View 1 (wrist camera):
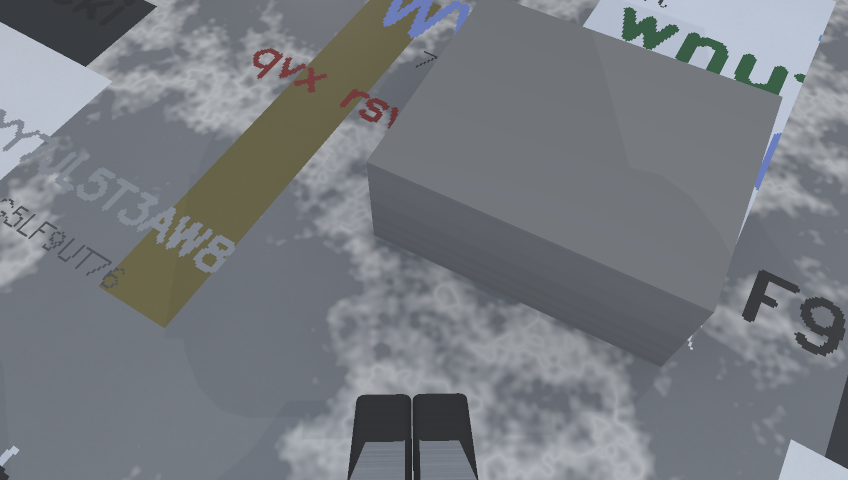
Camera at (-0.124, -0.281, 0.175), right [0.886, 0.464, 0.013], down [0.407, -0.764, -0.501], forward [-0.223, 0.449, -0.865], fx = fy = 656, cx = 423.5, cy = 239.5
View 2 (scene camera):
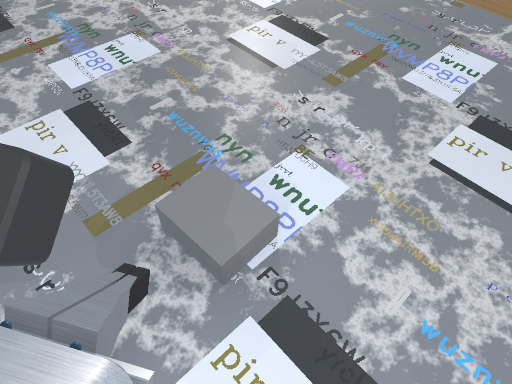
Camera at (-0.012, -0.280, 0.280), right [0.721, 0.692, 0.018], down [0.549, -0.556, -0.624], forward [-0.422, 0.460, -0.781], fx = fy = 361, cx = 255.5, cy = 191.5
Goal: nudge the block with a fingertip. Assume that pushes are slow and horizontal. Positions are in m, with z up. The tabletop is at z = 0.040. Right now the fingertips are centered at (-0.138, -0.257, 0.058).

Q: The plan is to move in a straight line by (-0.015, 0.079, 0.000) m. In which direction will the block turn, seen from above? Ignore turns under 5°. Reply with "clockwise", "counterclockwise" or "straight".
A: clockwise

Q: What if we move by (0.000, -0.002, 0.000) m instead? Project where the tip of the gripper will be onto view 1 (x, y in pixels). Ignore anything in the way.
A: (407, 446)
